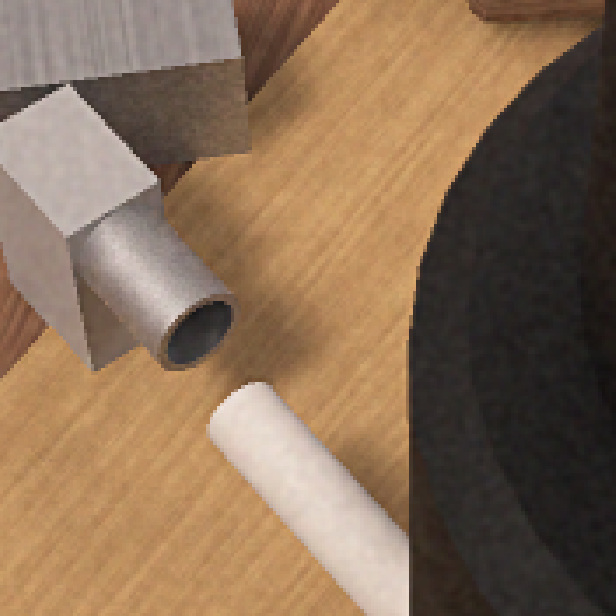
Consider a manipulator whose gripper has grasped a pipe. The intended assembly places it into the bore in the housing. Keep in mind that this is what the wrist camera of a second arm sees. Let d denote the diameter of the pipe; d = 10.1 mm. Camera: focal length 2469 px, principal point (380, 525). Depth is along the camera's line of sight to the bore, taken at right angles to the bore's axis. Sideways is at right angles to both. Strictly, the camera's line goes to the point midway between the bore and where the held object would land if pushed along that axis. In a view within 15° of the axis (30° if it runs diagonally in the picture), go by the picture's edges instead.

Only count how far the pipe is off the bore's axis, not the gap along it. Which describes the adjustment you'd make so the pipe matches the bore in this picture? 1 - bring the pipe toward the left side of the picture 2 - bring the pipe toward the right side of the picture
2
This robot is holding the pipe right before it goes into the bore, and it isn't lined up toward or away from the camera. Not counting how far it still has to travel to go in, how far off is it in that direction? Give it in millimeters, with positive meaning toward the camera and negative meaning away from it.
+2.0 mm
